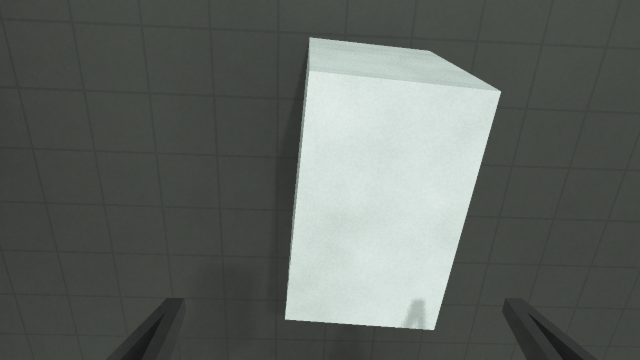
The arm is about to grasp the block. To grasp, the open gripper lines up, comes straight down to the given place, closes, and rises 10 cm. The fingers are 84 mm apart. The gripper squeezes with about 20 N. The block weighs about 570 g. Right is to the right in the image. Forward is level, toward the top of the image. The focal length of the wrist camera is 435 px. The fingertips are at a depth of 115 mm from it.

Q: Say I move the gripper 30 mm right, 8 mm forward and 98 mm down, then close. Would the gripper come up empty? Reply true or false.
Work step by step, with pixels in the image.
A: Open fingertips: [305, 147] and [486, 148]
Their height above the table: 49 mm
Way in: a finger hits the block at [304, 195].
Answer: true

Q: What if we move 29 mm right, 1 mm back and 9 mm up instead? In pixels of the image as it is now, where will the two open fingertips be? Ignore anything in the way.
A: [295, 329] and [632, 329]

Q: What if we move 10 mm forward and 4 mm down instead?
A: [184, 261] and [503, 262]

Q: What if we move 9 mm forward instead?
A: [180, 277] and [509, 278]

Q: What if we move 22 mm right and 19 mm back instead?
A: [272, 358] and [567, 357]

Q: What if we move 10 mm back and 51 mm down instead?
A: [224, 236] and [445, 237]

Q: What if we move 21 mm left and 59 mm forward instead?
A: [47, 78] and [455, 83]

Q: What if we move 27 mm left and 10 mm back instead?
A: [87, 336] and [397, 335]

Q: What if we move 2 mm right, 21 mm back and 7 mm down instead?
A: [206, 344] and [487, 344]
